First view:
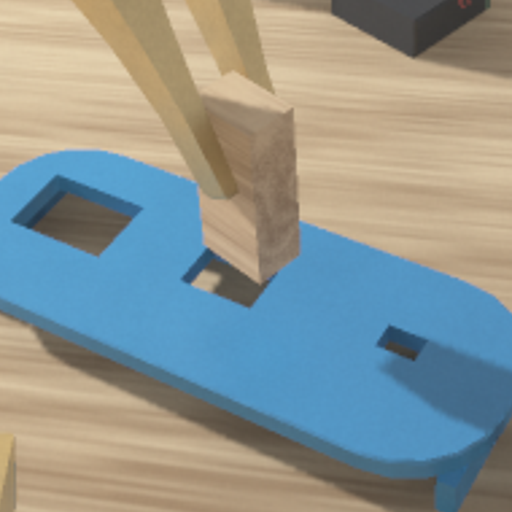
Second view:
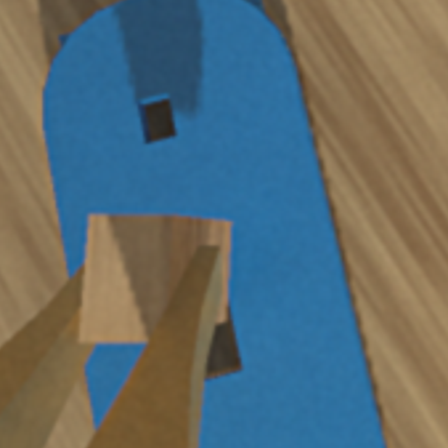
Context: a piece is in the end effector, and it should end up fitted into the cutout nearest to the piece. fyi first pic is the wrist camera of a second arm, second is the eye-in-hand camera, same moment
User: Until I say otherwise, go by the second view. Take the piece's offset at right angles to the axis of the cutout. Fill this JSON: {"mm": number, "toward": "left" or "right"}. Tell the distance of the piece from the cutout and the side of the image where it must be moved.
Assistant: {"mm": 2, "toward": "left"}
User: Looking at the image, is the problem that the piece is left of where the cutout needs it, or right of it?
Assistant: It's right of it.
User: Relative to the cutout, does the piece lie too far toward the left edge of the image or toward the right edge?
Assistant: It lies too far toward the right edge.
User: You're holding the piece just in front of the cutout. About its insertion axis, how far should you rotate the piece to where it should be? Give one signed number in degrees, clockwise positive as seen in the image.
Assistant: -15°
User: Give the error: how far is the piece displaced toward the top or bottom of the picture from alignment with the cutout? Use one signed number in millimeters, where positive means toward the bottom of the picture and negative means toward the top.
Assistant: -8 mm
